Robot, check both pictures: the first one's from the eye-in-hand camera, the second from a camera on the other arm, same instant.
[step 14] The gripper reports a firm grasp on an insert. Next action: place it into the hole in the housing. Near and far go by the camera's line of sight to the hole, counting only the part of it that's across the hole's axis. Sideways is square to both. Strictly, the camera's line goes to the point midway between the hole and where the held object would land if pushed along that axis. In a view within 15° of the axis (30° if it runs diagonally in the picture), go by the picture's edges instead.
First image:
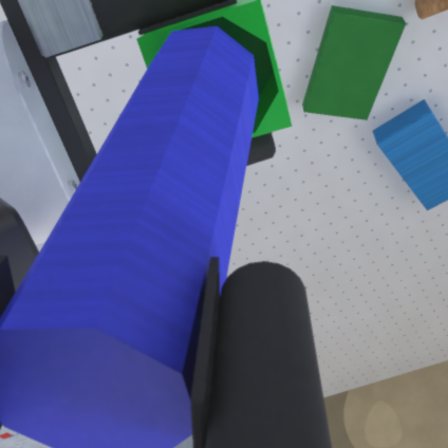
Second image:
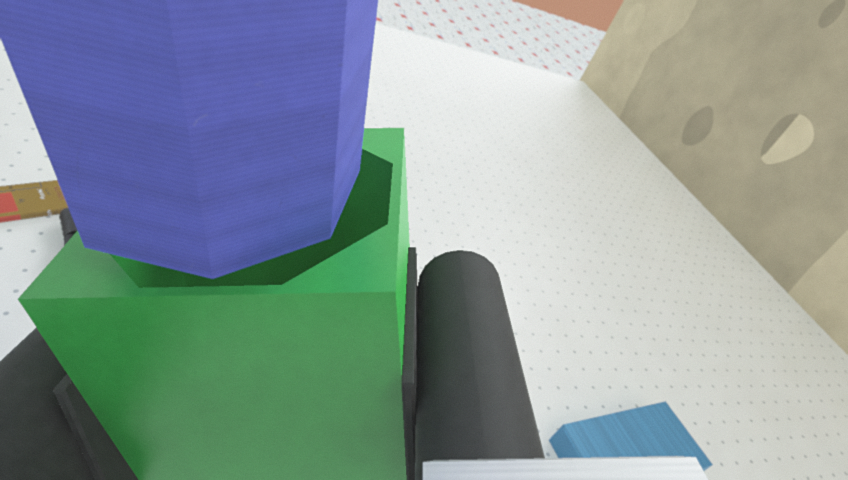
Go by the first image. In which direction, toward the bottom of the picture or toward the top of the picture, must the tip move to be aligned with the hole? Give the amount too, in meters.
Down, 0.0014 m
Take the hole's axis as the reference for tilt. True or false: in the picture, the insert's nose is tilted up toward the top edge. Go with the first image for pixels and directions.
True
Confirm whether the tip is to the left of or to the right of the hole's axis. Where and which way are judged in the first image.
Left
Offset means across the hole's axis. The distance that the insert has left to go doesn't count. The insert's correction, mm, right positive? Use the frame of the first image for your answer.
3.2 mm
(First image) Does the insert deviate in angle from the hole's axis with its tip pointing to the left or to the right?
Right
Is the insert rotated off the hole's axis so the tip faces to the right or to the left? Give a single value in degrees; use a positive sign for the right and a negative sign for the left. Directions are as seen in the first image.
+4
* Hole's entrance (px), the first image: (216, 83)
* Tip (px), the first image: (204, 82)
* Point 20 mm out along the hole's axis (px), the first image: (211, 98)
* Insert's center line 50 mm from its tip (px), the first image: (168, 177)
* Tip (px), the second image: (219, 170)
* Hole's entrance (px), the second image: (253, 194)
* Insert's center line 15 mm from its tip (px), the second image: (203, 44)
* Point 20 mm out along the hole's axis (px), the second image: (210, 24)
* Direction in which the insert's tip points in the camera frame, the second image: [-0.17, 0.70, 0.70]
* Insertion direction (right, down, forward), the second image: [0.02, 0.80, 0.60]
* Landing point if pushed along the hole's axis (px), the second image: (229, 206)
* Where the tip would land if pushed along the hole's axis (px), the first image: (205, 79)
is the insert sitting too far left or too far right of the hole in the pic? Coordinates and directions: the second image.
too far left
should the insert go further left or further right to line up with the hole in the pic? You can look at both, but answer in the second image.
further right
